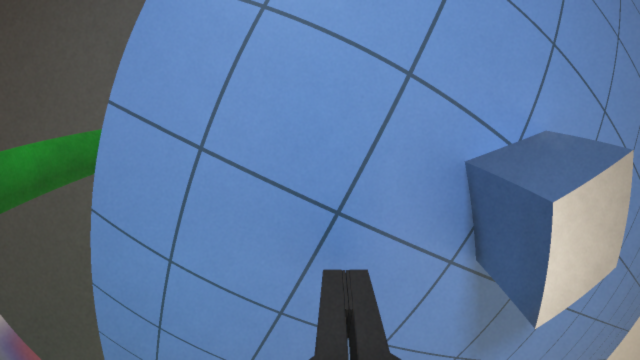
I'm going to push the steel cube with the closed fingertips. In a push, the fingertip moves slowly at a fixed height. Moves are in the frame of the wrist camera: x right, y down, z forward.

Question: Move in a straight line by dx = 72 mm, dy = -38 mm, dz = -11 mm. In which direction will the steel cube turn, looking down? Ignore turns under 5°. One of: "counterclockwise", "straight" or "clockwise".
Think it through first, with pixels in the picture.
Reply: The push goes from [344, 286] to [528, 183].
In the picture, it goes mostly right.
The center of mass is at [550, 216]. Projected to the push's height, it's at [536, 208].
The push's line passes above the center of mass.
Pushing right, above the center of mass, turns it clockwise.
Answer: clockwise
